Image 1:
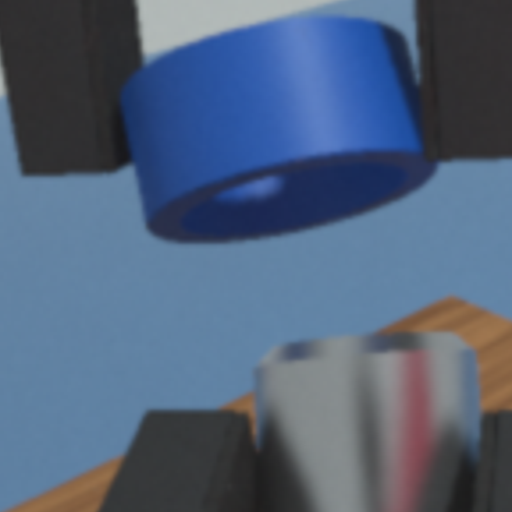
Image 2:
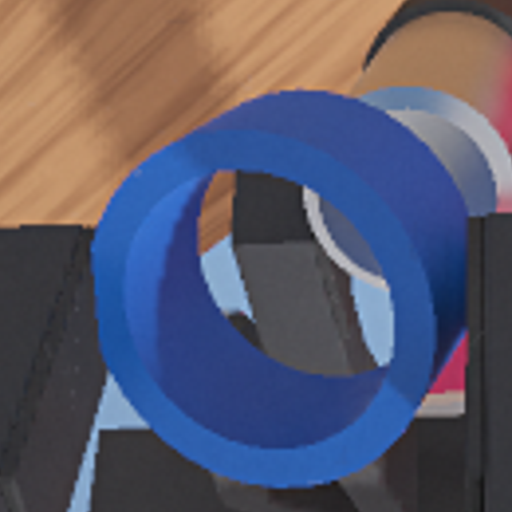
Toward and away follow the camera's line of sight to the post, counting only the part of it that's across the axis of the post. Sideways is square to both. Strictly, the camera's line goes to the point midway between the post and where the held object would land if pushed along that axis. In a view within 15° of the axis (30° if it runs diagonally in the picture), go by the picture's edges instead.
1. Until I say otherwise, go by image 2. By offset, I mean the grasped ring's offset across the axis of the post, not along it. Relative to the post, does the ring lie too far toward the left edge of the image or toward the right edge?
It lies too far toward the left edge.
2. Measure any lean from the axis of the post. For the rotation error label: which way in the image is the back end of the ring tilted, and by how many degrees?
Left, 8.6°
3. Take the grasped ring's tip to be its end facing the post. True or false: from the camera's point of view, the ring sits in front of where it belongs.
False
